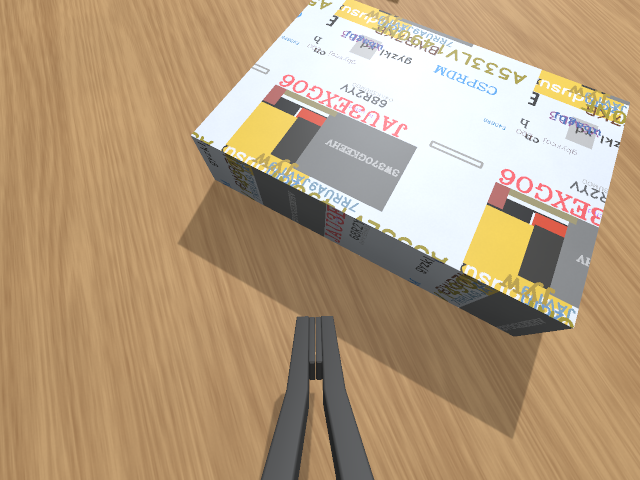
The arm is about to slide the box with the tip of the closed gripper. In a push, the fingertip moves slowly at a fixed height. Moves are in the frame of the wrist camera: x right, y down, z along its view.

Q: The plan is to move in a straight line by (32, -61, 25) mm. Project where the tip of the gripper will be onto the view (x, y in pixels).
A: (384, 180)

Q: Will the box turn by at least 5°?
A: No

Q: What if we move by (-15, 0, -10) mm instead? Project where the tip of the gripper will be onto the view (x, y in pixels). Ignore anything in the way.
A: (271, 332)

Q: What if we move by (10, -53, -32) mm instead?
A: (350, 168)

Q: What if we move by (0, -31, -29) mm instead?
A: (313, 248)

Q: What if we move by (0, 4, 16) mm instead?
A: (315, 324)
